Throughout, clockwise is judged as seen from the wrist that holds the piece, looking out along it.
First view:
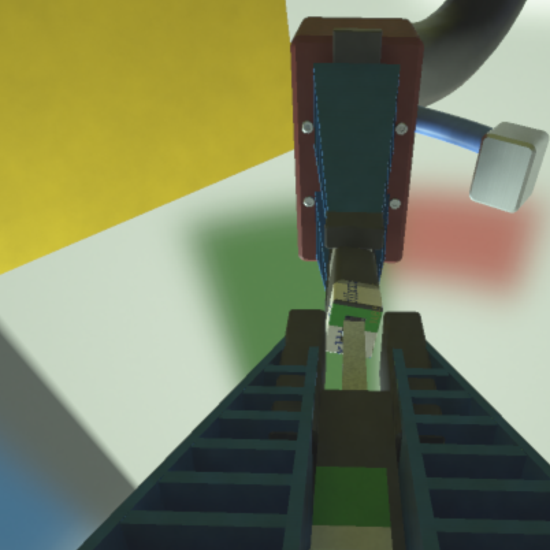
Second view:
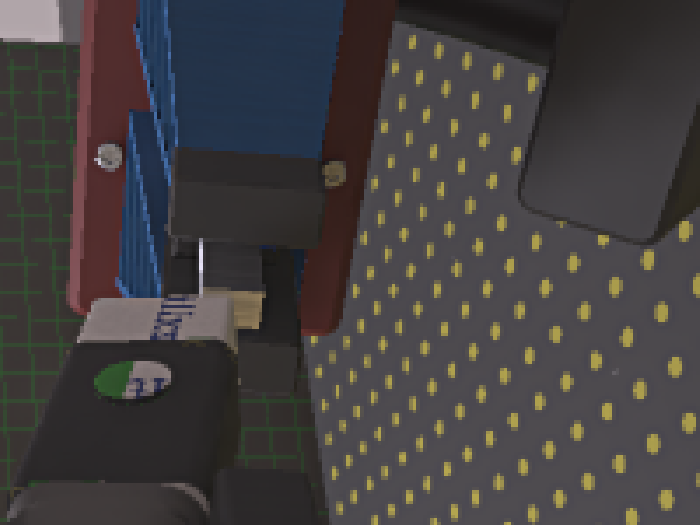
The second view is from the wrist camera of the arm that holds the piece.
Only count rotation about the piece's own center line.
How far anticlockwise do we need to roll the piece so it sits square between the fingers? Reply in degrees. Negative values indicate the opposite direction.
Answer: -9.5

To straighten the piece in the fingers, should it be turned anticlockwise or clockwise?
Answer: Clockwise
